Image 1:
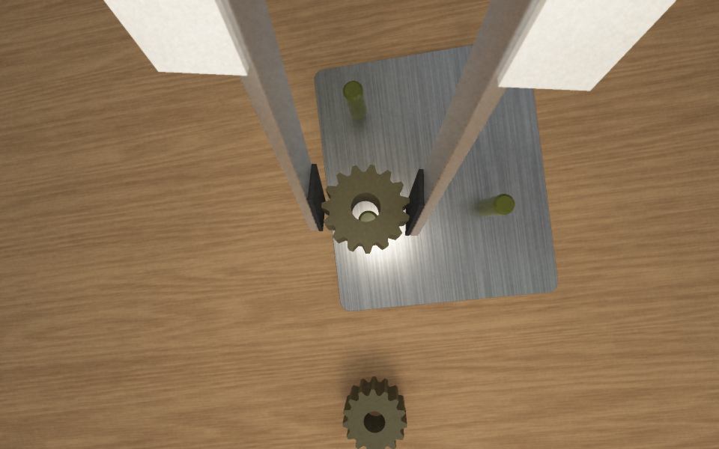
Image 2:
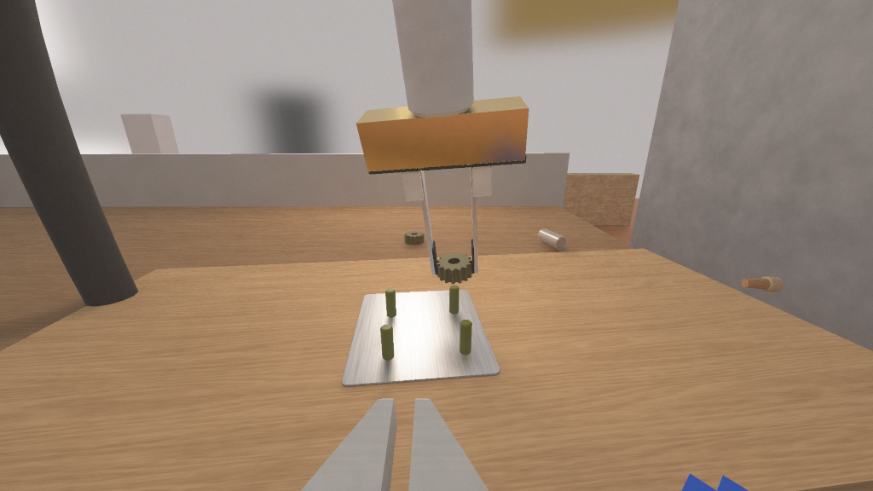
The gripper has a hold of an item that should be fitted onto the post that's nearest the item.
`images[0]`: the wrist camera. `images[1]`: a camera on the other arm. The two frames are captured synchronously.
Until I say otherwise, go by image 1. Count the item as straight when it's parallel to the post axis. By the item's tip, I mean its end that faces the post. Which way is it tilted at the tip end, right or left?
left
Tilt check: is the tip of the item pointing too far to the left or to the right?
left
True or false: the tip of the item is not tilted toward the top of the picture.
True
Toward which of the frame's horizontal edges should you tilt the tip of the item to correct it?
Toward the top edge
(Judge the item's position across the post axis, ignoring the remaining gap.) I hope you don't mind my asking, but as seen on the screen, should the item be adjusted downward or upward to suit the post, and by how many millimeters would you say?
Downward, 2.5 mm
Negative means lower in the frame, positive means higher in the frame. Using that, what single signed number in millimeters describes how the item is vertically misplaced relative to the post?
+2.5 mm
